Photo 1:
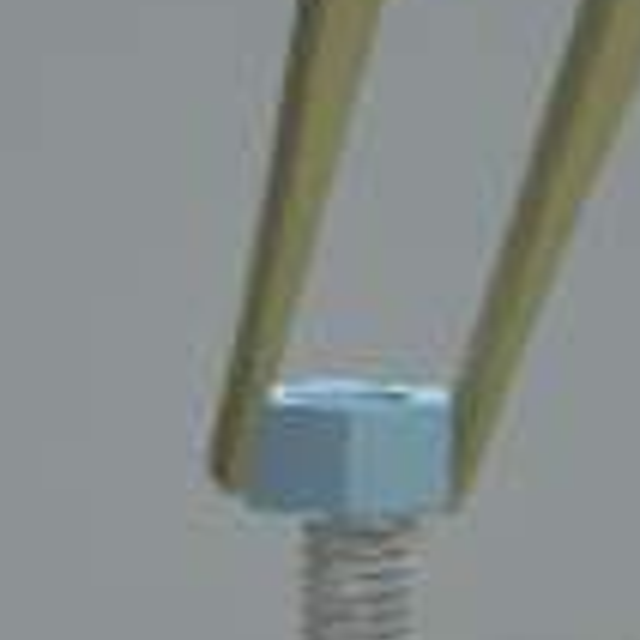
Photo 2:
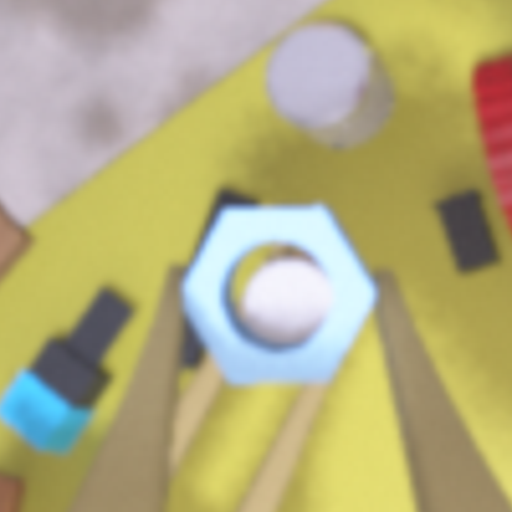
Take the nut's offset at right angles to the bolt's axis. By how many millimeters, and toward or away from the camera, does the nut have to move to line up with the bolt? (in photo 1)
1.7 mm toward the camera.
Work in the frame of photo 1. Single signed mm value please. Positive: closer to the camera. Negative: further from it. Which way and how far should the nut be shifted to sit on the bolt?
1.7
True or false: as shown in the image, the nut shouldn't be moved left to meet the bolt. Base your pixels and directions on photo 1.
True
